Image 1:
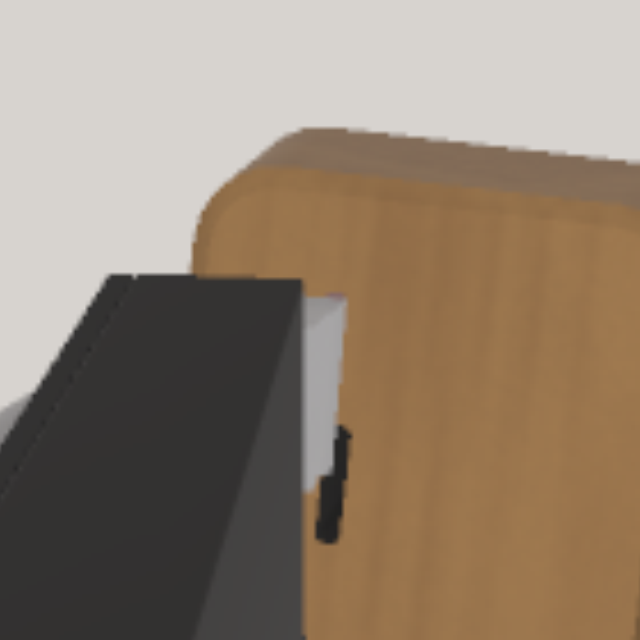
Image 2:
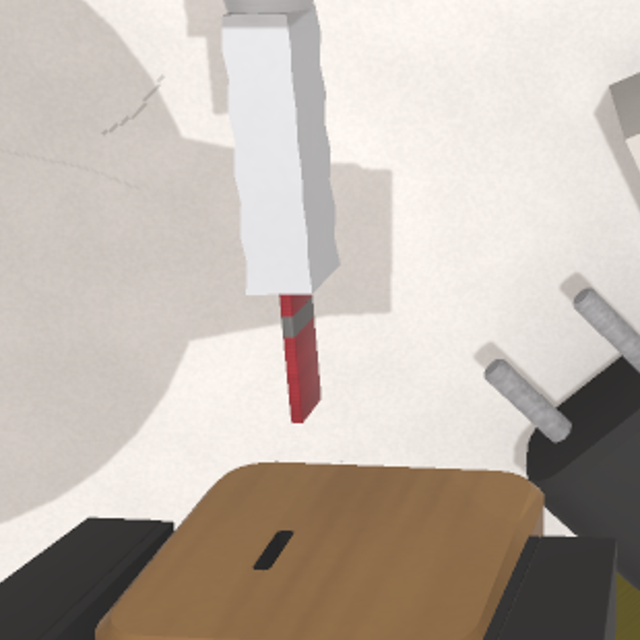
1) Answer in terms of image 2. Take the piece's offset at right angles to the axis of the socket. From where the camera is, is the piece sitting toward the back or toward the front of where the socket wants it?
back
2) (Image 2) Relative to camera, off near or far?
Far
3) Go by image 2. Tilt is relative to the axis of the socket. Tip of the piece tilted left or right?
Right
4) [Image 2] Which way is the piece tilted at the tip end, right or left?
Right
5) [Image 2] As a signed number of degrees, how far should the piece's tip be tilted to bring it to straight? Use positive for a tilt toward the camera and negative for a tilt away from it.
-3°
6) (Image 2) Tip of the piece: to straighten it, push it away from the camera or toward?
Away
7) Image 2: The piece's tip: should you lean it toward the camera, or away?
away
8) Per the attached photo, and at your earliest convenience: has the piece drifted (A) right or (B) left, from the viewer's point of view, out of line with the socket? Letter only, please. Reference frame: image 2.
A
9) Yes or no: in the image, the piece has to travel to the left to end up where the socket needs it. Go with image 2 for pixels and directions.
Yes
